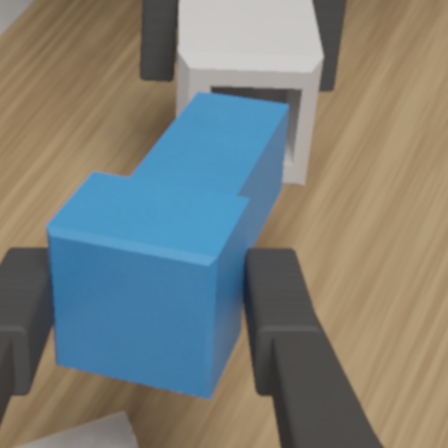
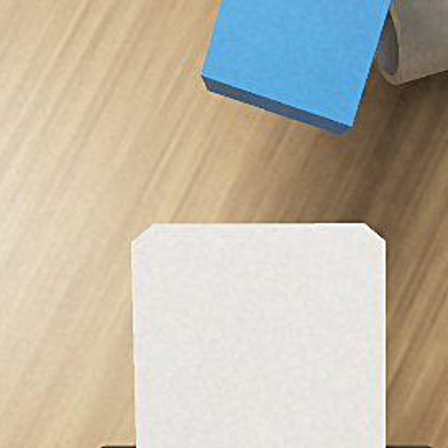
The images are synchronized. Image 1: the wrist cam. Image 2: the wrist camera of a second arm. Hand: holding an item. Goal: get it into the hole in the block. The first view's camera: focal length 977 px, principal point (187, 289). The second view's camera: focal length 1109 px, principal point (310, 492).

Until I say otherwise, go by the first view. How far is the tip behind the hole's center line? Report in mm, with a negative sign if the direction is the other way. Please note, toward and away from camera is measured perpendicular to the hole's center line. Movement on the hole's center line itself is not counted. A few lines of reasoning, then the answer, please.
The first view: tip at (240, 141), hole at (252, 126)
The second view: tip at (275, 107), hole at (248, 236)
Let g be the gap along the axis, d the offset away from the first view's camera, and s the offset to the right in the first view
s ≈ -2.8 mm
In the first view it looks 2.6 mm out along the axis: 0.54 g + 0.84 d + 0.01 s = 2.6
In the second view it looks 15.8 mm out along the axis: 0.99 g - 0.1 d + 0.01 s = 15.8
Solving: g = 15.3 mm, d = -6.7 mm
Final answer: -6.7

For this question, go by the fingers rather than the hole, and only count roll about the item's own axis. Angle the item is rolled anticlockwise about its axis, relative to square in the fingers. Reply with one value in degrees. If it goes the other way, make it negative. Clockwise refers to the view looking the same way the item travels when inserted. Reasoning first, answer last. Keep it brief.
Across its tip, its midline runs from (196, 134) to (285, 148)
Square in the fingers, that would run from (196, 135) to (285, 147)
So it's rolled about 1° clockwise
Final answer: -1

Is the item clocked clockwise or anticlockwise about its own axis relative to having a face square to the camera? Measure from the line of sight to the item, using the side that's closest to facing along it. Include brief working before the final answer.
Across its tip, its midline runs from (196, 134) to (285, 148)
Square to the camera, that would run from (201, 116) to (279, 165)
So it's rolled about 26° anticlockwise
Final answer: Anticlockwise

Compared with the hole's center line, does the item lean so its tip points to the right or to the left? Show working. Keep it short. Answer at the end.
Tip at (240, 141)
50 mm back along its center line: (160, 267)
If it were straight, that would be at (252, 309)
The difference has a component of 86.8 px to the left
At about 6.1 px/mm, that's 86.8 / 6.1 = 14.2 mm
Its back end leans asin(14.2 / 50) = 16° that way, so its tip points to the right
Final answer: Right

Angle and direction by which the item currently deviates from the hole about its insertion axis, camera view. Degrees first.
2° counterclockwise

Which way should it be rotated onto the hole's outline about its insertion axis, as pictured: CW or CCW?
CW

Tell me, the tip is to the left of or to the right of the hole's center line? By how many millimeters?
Left, 2.8 mm

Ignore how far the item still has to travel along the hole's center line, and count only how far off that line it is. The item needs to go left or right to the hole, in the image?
Right

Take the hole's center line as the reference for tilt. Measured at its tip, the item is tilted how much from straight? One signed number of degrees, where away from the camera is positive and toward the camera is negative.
+10°

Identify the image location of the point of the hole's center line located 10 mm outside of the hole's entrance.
(255, 152)

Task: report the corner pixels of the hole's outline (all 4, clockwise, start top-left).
(210, 85), (302, 88), (292, 165), (205, 162)

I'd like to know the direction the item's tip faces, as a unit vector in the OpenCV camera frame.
[0.30, -0.53, 0.79]

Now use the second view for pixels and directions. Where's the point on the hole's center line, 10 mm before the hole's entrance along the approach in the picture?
(247, 158)

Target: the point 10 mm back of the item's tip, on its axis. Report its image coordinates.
(299, 26)

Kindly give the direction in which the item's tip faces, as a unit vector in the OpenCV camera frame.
[-0.30, 0.93, 0.23]

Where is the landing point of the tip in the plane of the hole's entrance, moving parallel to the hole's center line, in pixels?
(276, 230)

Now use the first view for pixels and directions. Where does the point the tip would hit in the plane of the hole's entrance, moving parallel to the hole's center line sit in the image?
(237, 101)

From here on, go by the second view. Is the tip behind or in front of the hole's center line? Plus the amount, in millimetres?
In front, 6.2 mm

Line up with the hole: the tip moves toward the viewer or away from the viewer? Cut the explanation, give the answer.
Away
